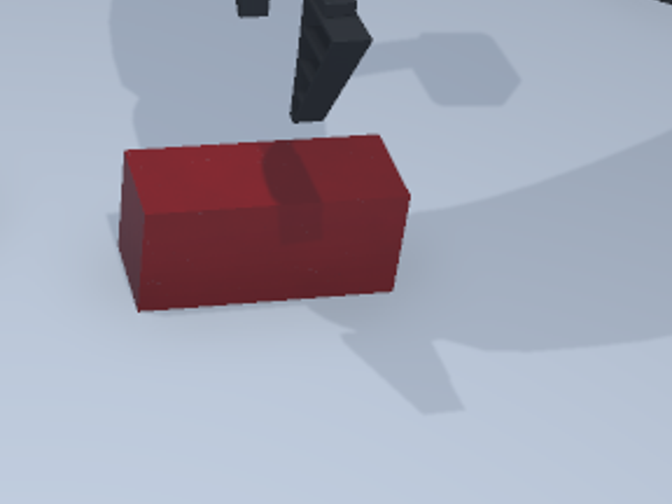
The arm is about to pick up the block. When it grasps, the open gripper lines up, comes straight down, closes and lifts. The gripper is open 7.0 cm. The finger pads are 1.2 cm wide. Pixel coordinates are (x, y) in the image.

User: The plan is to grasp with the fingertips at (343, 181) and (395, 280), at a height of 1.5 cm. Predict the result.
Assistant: It's held firmly, and lifts cleanly.
